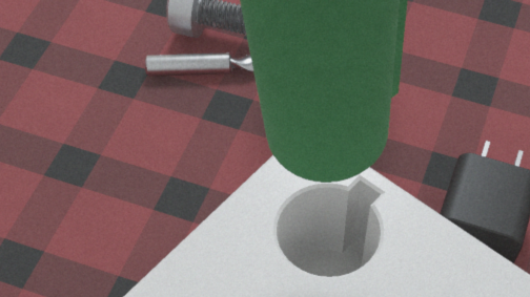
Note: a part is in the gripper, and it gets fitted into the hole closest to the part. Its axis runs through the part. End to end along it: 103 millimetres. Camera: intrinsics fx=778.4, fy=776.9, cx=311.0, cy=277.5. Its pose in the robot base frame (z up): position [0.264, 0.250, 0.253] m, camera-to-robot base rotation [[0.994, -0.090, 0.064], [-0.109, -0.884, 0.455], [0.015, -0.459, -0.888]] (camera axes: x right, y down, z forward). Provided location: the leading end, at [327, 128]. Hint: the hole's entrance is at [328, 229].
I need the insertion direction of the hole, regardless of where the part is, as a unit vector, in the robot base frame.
[0.00, 0.00, -1.00]

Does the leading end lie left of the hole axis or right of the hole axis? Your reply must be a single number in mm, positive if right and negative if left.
-2.1

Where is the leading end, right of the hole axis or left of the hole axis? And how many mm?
Left, 2.1 mm

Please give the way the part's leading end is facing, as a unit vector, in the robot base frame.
[0.08, 0.11, -0.99]

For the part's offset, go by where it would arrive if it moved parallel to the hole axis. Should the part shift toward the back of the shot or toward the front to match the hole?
Toward the front

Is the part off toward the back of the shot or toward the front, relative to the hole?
Toward the back

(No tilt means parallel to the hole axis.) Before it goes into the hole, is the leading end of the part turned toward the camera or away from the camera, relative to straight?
away

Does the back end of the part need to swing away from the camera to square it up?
Yes

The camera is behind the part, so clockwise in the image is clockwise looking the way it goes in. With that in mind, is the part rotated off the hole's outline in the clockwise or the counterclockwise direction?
It's rotated off in the clockwise direction.

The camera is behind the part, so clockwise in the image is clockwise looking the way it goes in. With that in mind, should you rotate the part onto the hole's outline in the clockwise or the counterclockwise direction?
Rotate it in the counterclockwise direction.

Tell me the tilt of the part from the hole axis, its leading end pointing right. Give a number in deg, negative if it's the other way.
3

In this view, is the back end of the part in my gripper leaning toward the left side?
Yes

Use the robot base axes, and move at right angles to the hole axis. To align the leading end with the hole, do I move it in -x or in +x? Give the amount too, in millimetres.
+x, 1.4 mm
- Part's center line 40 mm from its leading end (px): [321, 29]
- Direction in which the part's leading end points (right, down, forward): [0.05, 0.35, 0.93]
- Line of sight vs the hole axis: 31°
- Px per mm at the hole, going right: 3.2
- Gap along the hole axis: 44.4 mm
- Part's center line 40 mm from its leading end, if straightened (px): [333, 12]
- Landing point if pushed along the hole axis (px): [322, 217]
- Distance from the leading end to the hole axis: 4.7 mm
